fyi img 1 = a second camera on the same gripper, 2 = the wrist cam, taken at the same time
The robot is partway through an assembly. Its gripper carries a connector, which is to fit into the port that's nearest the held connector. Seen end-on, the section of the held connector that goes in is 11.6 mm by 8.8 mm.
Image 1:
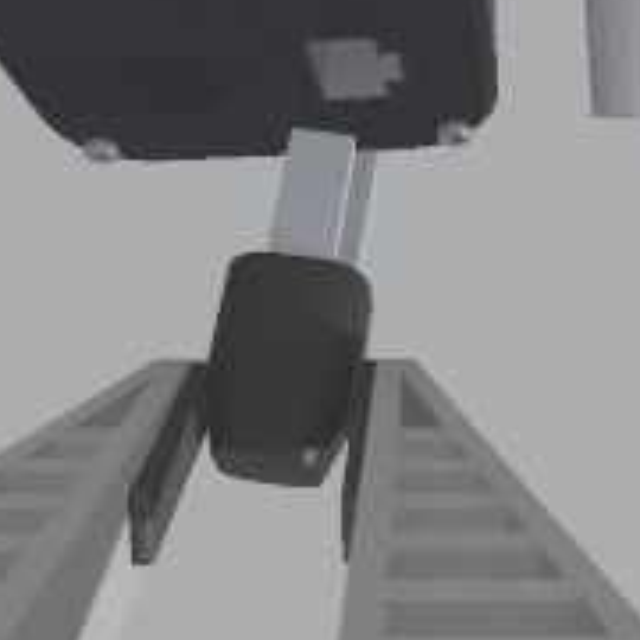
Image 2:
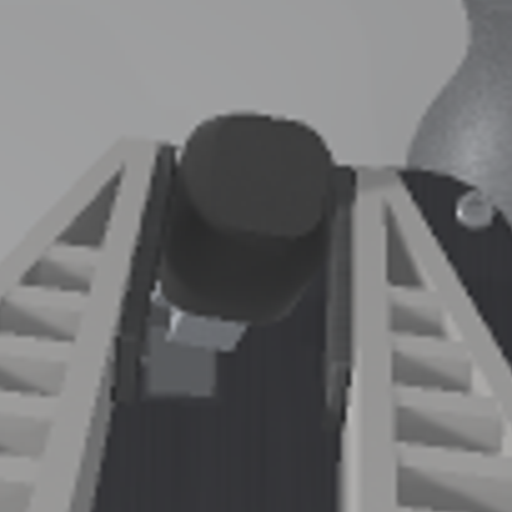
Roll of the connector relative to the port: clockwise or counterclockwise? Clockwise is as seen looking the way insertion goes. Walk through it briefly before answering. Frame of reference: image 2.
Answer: Across its leading end, its midline runs from [165, 284] to [247, 298]
Matched to the port, that would run from [165, 288] to [247, 294]
So it's rolled about 6° clockwise
=> clockwise
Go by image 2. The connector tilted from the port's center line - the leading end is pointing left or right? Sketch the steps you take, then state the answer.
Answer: Leading end at [206, 291]
30 mm back along its center line: [258, 193]
If it were straight, that would be at [215, 177]
The difference has a component of 44.5 px right
At about 10.87 px/mm, that's 44.5 / 10.87 = 4.1 mm
Its rear end leans asin(4.1 / 30) = 8° that way, so its leading end points left
=> left
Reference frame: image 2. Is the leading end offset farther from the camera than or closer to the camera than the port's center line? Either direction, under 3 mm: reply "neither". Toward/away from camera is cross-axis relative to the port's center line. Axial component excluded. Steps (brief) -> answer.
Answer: Image 2: leading end at [206, 291], port at [182, 337]
Image 1: leading end at [327, 157], port at [347, 69]
Let g be the gap along the axis, d the offset away from image 2's camera, and s the offset to the right in image 2
s ≈ 2.2 mm
In image 2 it looks 4.7 mm out along the axis: 0.31 g + 0.95 d - 0.02 s = 4.7
In image 1 it looks 9.4 mm out along the axis: 0.86 g + 0.51 d + 0.07 s = 9.4
Solving: g = 9.7 mm, d = 1.8 mm
=> neither
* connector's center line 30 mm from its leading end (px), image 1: [276, 421]
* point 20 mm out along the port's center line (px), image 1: [343, 237]
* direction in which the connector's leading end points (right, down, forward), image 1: [0.13, -0.91, 0.40]
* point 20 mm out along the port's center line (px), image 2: [185, 271]
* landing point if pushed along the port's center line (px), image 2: [204, 322]
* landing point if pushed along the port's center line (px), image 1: [329, 78]
